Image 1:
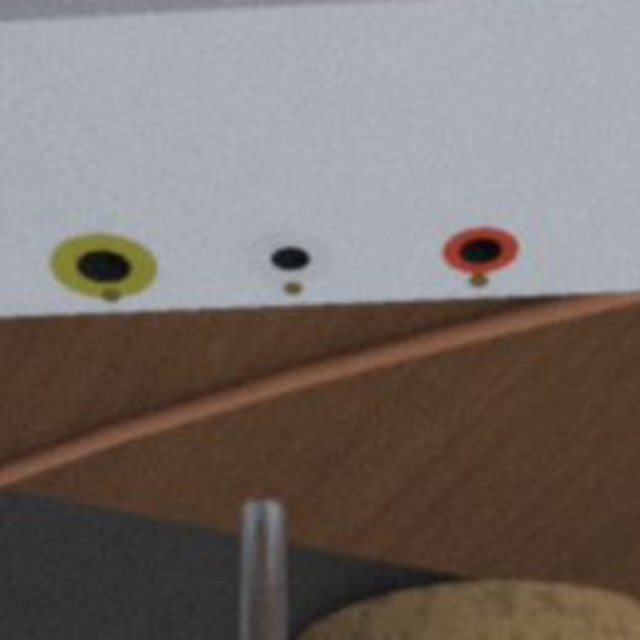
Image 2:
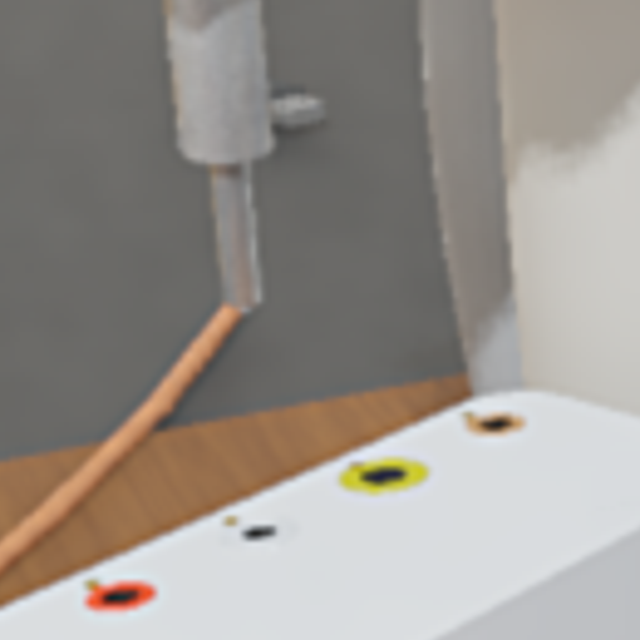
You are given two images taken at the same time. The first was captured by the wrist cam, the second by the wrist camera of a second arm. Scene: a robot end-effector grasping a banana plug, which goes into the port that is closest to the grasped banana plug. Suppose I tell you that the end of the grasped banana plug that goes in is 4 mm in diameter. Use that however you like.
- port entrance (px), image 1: [290, 258]
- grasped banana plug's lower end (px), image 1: [262, 506]
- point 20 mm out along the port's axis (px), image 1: [292, 433]
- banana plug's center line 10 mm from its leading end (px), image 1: [262, 614]
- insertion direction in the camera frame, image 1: [0.01, -0.70, 0.72]
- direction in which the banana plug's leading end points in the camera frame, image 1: [0.00, -0.65, 0.76]
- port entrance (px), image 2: [259, 533]
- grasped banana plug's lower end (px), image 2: [242, 305]
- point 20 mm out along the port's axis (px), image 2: [237, 370]
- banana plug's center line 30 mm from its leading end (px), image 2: [216, 37]
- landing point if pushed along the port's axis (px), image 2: [272, 522]
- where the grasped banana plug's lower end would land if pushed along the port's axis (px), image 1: [264, 265]

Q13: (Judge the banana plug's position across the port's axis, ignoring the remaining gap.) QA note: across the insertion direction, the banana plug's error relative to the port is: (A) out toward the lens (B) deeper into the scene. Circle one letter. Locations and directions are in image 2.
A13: B

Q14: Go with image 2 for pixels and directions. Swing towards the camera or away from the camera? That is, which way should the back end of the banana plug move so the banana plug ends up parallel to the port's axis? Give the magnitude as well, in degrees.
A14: away, 4°

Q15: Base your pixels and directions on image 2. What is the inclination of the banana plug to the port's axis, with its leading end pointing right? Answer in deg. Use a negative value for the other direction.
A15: -2

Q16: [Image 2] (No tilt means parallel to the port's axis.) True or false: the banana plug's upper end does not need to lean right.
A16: true

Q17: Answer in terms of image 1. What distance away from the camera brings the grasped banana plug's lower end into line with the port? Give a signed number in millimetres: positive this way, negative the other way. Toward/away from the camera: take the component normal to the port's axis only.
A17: -1
